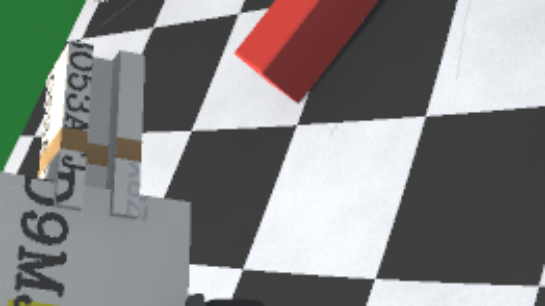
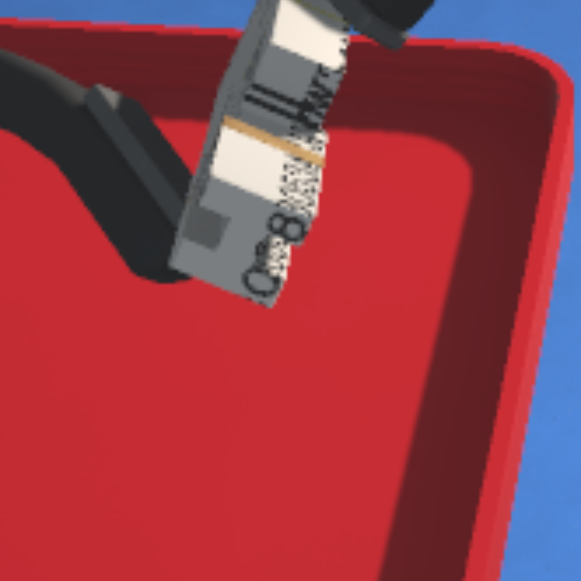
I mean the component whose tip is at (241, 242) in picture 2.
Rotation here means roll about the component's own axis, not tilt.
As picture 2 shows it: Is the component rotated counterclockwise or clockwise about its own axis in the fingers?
counterclockwise
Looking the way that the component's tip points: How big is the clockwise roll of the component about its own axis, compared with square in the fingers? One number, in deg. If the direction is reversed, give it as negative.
+17
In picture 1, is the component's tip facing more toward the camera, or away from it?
away
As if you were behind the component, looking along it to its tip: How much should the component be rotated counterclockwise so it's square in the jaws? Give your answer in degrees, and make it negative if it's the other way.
+17
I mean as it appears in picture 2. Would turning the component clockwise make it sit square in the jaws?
yes
